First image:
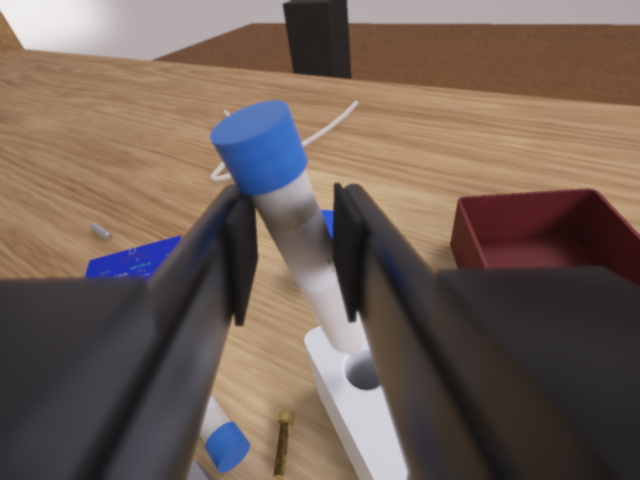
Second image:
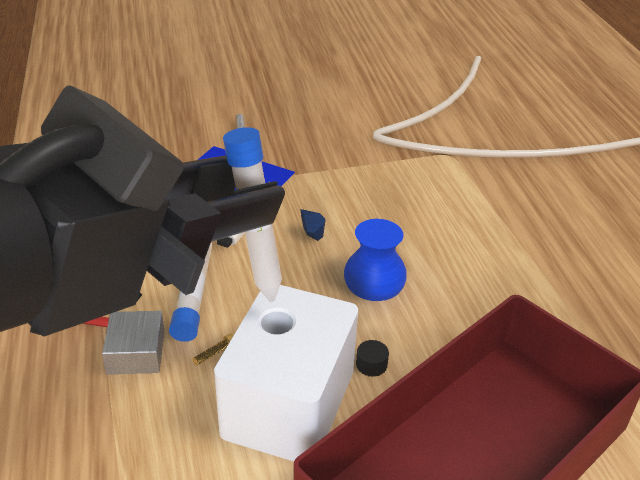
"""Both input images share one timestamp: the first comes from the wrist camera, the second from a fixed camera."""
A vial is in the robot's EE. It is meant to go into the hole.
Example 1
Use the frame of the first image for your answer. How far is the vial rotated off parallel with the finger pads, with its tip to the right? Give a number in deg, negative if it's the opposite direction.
+19
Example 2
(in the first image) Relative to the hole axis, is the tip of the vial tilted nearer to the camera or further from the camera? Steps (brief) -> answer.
Tip at (355,351)
50 mm back along its center line: (321,279)
If it were straight, that would be at (347,273)
The difference has a component of 2.9 px nearer to the camera
At about 2.22 px/mm, that's 2.9 / 2.22 = 1.3 mm
Its upper end leans asin(1.3 / 50) = 1° that way, so its tip points further from the camera
Answer: further
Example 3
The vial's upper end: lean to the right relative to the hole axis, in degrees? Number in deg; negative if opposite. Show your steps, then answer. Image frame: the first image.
Tip at (355,351)
50 mm back along its center line: (321,279)
If it were straight, that would be at (347,273)
The difference has a component of 26.1 px to the left
At about 2.97 px/mm, that's 26.1 / 2.97 = 8.8 mm
Its upper end leans asin(8.8 / 50) = 10° that way, so its tip points to the right
Answer: -10
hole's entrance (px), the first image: (365,367)
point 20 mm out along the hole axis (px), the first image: (363,344)
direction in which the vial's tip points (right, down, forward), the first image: [0.29, 0.70, 0.66]
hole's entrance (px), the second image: (277,320)
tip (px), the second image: (271,299)
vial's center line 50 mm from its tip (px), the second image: (258,229)
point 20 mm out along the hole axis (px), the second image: (277,296)
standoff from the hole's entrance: 15.0 mm
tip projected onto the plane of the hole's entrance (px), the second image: (272,318)
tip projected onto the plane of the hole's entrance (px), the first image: (356,369)
